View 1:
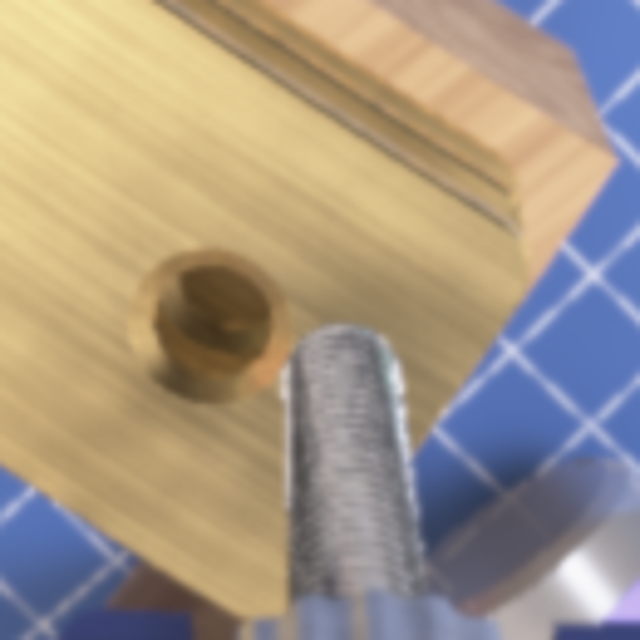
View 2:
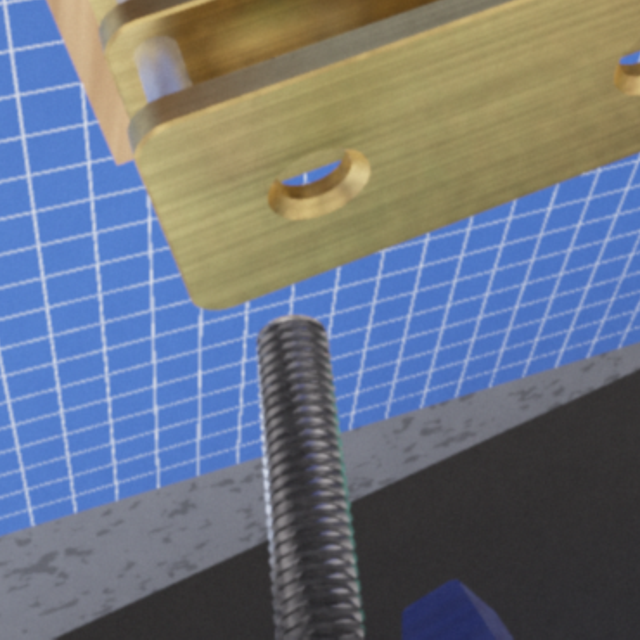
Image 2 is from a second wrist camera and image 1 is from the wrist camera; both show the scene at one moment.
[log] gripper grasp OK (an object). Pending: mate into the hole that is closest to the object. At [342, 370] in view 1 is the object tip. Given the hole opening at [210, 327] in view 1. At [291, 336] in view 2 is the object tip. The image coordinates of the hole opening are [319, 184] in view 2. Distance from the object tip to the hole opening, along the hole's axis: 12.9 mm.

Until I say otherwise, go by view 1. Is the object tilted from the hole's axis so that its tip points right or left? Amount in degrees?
9° left
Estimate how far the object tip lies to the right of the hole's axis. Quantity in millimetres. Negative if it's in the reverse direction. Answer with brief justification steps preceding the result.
Tip at [342, 370], hole at [210, 327]
Gap along the axis ≈ 12.9 mm
Pushed straight in, it lands at [351, 323]
Its miss has a component of 133.3 px right
Scale that way ≈ 13.64 px/mm
Offset = 133.3 / 13.64 = 9.8 mm
Answer: 9.8
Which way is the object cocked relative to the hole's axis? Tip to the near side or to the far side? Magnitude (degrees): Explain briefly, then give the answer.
Tip at [342, 370]
20 mm back along its center line: [353, 535]
If it were straight, that would be at [323, 461]
The difference has a component of 66.5 px to the far side
At about 15.58 px/mm, that's 66.5 / 15.58 = 4.3 mm
Its back end leans asin(4.3 / 20) = 12° that way, so its tip points to the near side
Answer: 12° to the near side
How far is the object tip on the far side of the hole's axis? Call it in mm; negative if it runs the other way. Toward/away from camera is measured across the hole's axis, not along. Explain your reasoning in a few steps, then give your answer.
View 1: tip at [342, 370], hole at [210, 327]
View 2: tip at [291, 336], hole at [319, 184]
Let g be the gap along the axis, d the offset away from view 1's camera, and s the offset to the right in view 1
s ≈ 9.8 mm
In view 1 it looks -0.9 mm out along the axis: 0.28 g + 0.96 d - 0.1 s = -0.9
In view 2 it looks 13.7 mm out along the axis: 0.83 g - 0.55 d + 0.09 s = 13.7
Solving: g = 13.0 mm, d = -3.7 mm
Answer: -3.7
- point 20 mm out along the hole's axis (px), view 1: [175, 403]
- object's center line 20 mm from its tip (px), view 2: [308, 511]
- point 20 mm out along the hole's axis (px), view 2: [383, 337]
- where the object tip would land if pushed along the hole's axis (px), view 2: [257, 239]
